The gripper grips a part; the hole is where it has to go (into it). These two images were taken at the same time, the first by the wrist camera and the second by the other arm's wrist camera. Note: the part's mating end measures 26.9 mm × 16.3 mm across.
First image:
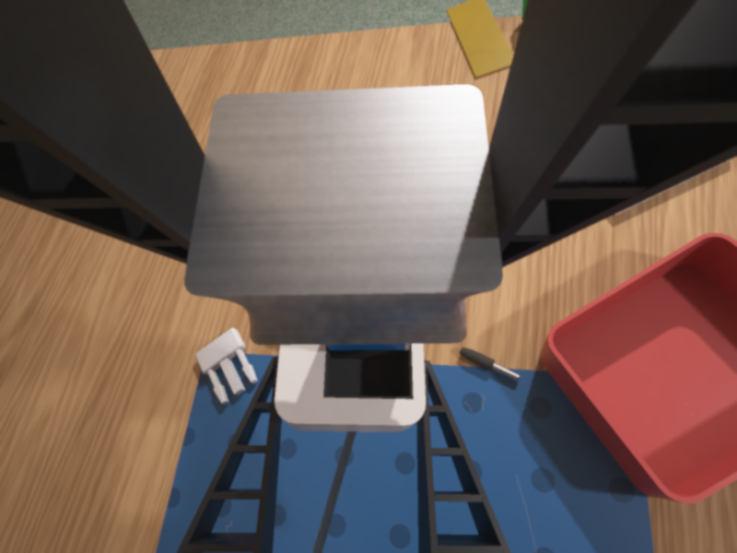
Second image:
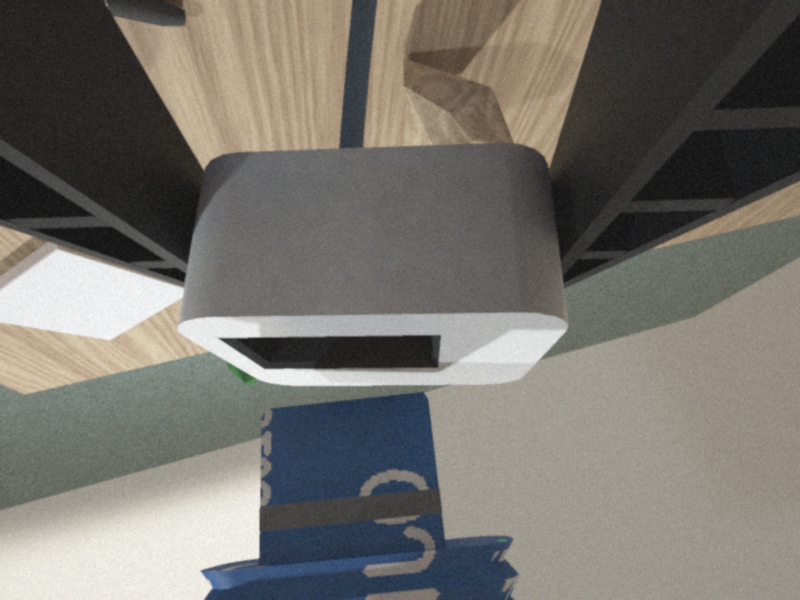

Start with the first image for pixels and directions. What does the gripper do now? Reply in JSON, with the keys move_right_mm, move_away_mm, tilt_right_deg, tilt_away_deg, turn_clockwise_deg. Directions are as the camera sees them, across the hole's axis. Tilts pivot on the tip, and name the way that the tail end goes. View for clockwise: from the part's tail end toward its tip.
{"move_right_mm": 2.4, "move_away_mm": -12.8, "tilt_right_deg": 5, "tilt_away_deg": 4, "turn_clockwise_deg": 0}
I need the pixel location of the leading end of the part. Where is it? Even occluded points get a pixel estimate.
(369, 327)
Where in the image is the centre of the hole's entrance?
(368, 369)
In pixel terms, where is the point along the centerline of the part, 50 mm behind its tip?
(359, 272)
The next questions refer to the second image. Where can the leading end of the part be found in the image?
(352, 409)
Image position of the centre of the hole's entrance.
(340, 354)
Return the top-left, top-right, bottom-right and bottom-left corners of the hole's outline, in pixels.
(226, 339), (433, 336), (432, 366), (268, 368)
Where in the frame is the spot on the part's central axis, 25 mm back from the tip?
(361, 569)
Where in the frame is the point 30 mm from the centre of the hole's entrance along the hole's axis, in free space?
(329, 573)
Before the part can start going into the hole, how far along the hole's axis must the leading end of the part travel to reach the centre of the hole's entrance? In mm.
7 mm
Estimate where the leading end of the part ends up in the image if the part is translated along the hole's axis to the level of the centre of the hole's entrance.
(353, 372)
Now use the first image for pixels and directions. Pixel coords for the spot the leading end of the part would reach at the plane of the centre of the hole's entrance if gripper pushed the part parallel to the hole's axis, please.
(368, 333)
